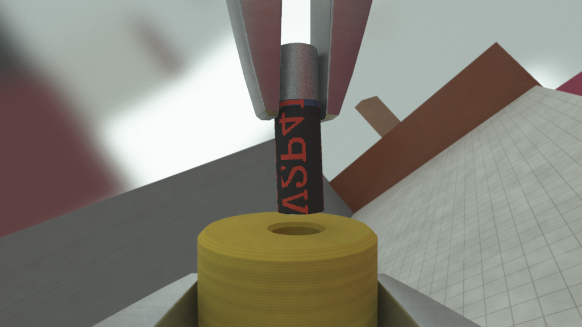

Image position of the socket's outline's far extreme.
(296, 222)
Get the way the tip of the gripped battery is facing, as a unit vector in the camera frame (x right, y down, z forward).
[0.04, 1.00, -0.03]
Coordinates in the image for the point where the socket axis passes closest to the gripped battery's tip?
(296, 213)
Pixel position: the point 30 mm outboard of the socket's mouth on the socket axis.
(296, 127)
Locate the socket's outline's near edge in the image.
(296, 234)
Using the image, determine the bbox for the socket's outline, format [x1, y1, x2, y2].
[271, 222, 321, 234]
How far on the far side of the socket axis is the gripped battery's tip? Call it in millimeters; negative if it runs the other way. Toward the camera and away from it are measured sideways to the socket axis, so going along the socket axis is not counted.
+2.5
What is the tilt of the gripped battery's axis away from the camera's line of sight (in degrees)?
82
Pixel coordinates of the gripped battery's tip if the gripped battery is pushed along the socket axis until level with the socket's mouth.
(300, 226)
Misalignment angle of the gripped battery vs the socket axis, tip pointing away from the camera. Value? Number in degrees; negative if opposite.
-2
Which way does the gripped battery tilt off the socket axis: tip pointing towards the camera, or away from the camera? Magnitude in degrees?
2° towards
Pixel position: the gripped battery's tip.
(300, 211)
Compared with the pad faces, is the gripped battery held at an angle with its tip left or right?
Right
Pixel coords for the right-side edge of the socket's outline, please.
(321, 228)
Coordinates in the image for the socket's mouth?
(296, 227)
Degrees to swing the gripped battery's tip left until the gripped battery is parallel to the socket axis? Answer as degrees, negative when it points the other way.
+2
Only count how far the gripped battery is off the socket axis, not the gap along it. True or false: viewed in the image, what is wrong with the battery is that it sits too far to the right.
True
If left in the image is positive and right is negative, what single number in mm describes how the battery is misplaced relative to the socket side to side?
-1.4 mm
